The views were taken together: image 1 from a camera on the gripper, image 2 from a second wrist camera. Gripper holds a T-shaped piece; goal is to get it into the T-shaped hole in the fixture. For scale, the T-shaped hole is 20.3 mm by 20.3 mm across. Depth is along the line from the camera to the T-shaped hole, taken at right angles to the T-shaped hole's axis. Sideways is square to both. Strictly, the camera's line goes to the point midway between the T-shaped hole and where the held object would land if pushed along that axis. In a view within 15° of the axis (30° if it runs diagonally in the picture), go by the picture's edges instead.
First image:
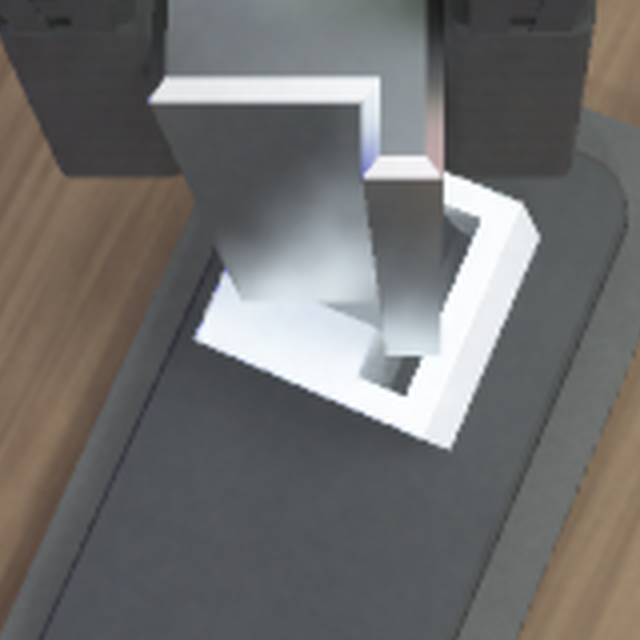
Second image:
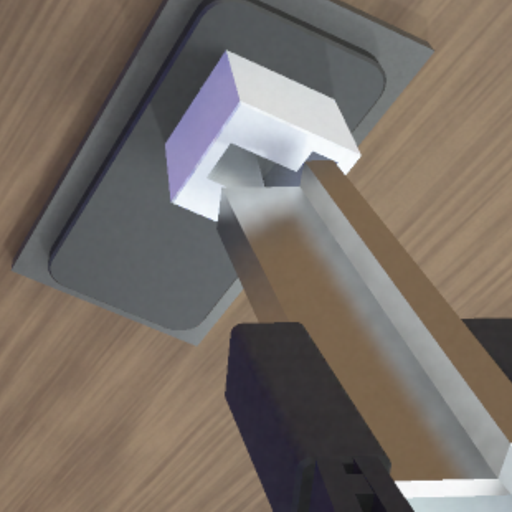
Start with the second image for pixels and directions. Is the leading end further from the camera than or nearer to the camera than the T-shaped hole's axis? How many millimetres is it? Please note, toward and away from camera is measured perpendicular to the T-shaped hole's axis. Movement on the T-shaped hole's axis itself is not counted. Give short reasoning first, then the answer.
The second image: leading end at (270, 204), T-shaped hole at (263, 180)
The first image: leading end at (342, 259), T-shaped hole at (356, 270)
Let g be the gap along the axis, d the offset away from the second image's camera, and s the offset to the right in the second image
s ≈ 0.0 mm
In the second image it looks 4.7 mm out along the axis: 0.58 g + 0.81 d = 4.7
In the first image it looks 1.8 mm out along the axis: 0.23 g - 0.85 d - 0.48 s = 1.8
Solving: g = 8.0 mm, d = 0.1 mm
Answer: 0.1 mm further
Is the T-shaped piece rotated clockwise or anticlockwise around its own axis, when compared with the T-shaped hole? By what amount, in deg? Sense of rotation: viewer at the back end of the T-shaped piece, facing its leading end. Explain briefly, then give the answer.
Across its leading end, its midline runs from (223, 205) to (316, 203)
Matched to the T-shaped hole, that would run from (229, 189) to (309, 219)
So it's rolled about 24° anticlockwise
Answer: 24° anticlockwise
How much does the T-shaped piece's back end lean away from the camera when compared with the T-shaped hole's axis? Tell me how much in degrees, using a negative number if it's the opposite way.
-2
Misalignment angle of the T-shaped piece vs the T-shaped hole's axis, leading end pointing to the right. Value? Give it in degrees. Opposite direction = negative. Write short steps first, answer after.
Leading end at (270, 204)
50 mm back along its center line: (386, 402)
If it were straight, that would be at (330, 422)
The difference has a component of 60.1 px to the right
At about 7.79 px/mm, that's 60.1 / 7.79 = 7.7 mm
Its back end leans asin(7.7 / 50) = 9° that way, so its leading end points to the left
Answer: -9
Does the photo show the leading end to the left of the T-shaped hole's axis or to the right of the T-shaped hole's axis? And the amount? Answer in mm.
0.0 mm
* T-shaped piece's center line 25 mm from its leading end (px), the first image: (329, 195)
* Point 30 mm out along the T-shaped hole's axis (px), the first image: (298, 223)
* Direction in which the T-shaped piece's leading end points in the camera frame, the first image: [0.00, 0.30, 0.95]
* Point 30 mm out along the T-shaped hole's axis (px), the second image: (291, 283)
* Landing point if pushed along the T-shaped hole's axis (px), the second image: (263, 180)
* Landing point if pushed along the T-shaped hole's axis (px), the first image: (356, 270)
